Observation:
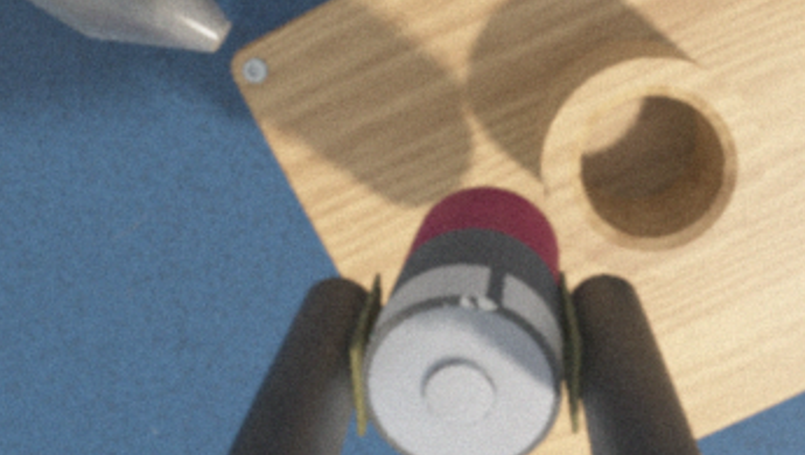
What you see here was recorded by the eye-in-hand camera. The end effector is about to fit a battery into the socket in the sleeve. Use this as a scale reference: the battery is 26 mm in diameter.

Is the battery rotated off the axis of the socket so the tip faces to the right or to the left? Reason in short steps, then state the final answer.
Tip at (486, 255)
50 mm back along its center line: (460, 391)
If it were straight, that would be at (477, 389)
The difference has a component of 16.9 px to the left
At about 7.85 px/mm, that's 16.9 / 7.85 = 2.2 mm
Its rear end leans asin(2.2 / 50) = 3° that way, so its tip points to the right
Final answer: right
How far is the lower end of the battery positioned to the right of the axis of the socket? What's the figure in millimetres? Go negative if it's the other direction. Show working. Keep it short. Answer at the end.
Tip at (486, 255), socket at (654, 170)
Gap along the axis ≈ 2.0 mm
Pushed straight in, it lands at (486, 251)
Its miss has a component of 182.8 px to the left
Scale that way ≈ 5.66 px/mm
Offset = 182.8 / 5.66 = 32.3 mm
Final answer: -32.3
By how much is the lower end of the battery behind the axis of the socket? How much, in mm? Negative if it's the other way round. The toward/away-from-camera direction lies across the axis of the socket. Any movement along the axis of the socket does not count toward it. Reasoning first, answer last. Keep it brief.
Tip at (486, 255), socket at (654, 170)
Gap along the axis ≈ 2.0 mm
Pushed straight in, it lands at (486, 251)
Its miss has a component of 42.4 px away from the viewer
Scale that way ≈ 5.4 px/mm
Offset = 42.4 / 5.4 = 7.9 mm
Final answer: 7.9
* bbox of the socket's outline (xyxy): [580, 96, 727, 241]
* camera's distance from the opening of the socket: 16.1 cm
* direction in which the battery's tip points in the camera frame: [0.03, -0.29, 0.96]
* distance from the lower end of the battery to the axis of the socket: 33.2 mm
